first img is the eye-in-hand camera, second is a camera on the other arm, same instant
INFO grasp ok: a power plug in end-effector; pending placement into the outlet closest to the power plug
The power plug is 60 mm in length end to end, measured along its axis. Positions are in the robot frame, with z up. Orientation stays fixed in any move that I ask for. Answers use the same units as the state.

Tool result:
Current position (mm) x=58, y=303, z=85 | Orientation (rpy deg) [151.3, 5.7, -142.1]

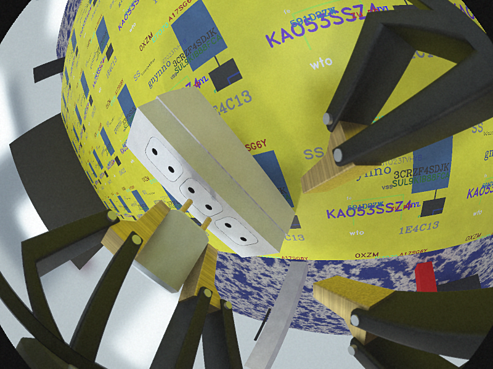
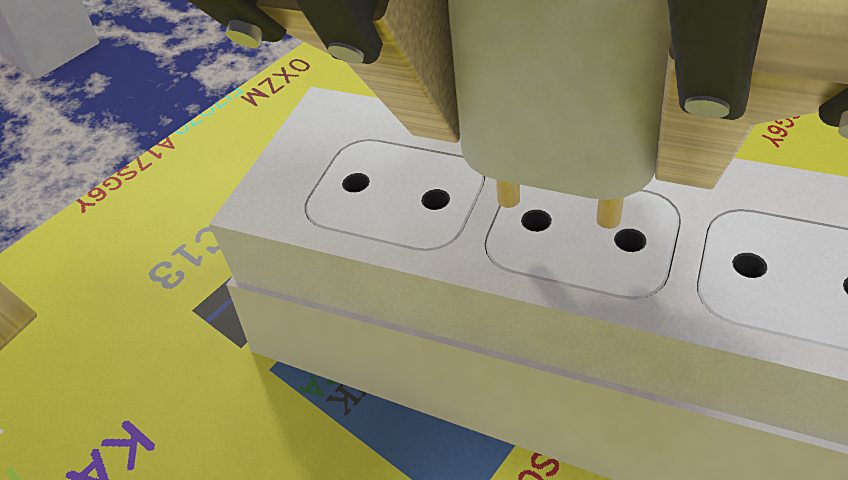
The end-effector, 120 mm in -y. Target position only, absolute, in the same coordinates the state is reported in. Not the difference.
x=58, y=183, z=85
